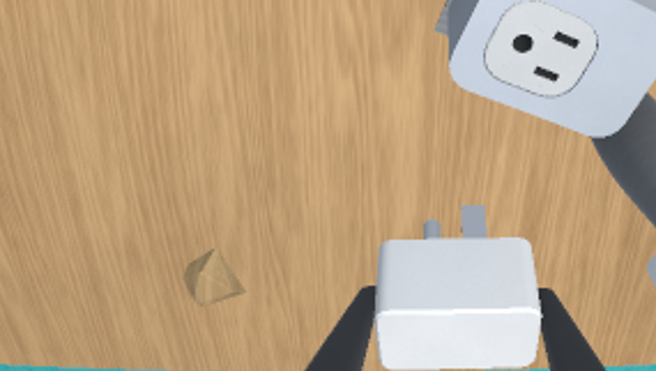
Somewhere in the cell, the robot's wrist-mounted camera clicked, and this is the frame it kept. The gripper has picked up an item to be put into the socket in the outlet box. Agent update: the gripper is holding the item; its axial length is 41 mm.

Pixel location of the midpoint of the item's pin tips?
(453, 224)
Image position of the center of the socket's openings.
(540, 50)
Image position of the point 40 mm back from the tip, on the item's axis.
(457, 338)
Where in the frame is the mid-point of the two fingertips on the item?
(456, 293)
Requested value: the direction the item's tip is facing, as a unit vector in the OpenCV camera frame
[-0.04, -0.72, 0.70]
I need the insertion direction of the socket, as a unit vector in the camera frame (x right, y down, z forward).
[-0.04, -0.72, 0.70]
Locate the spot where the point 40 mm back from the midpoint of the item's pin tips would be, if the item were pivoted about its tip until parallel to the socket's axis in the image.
(457, 338)
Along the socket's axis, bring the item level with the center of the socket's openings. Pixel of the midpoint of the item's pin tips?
(450, 144)
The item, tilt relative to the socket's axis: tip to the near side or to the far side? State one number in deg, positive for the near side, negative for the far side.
0.0
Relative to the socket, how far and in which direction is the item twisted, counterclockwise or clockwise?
It's twisted 23.0° counterclockwise.
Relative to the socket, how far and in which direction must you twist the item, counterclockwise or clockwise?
Twist it 23.0° clockwise.
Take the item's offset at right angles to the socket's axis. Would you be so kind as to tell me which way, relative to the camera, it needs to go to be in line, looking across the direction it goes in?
Toward the camera
